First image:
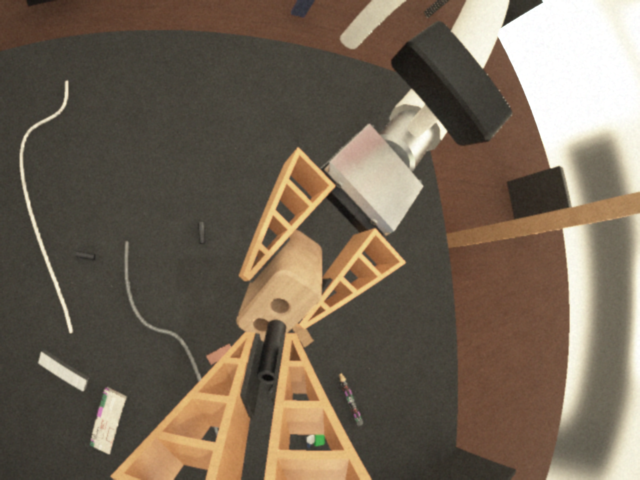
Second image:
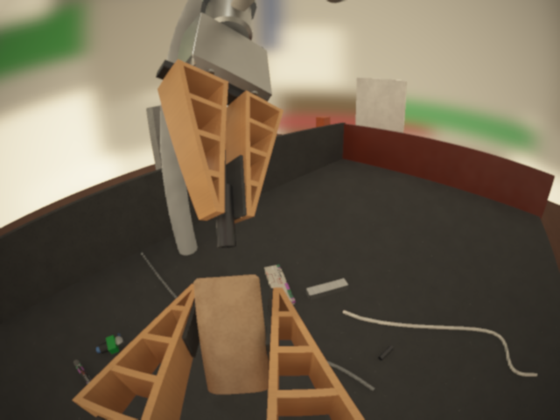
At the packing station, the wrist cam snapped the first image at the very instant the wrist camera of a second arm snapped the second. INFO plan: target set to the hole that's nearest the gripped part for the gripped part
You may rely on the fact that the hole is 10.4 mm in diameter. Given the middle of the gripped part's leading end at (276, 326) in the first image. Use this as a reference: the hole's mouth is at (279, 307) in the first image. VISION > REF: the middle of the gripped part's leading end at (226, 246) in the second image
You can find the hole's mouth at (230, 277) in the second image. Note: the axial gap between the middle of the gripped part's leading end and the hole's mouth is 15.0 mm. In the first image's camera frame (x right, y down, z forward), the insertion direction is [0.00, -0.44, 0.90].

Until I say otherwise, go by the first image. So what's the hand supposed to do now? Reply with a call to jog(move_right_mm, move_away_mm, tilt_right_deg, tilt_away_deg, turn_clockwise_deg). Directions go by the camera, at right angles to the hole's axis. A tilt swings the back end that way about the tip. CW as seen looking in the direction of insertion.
jog(-0.5, 0.1, 0, 0, 0)
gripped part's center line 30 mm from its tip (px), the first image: (268, 374)
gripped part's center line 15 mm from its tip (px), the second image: (225, 217)
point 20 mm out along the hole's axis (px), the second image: (227, 236)
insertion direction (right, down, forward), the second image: [0.11, 0.96, -0.26]
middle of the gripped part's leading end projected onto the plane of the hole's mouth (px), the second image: (229, 277)
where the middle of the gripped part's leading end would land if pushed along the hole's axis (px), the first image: (280, 307)
